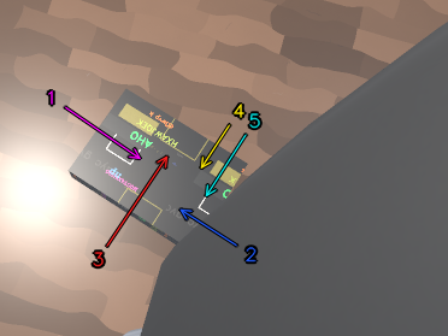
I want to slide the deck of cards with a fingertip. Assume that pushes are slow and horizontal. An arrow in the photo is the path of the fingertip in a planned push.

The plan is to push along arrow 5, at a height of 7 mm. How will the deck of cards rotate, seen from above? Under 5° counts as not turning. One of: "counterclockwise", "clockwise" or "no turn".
clockwise
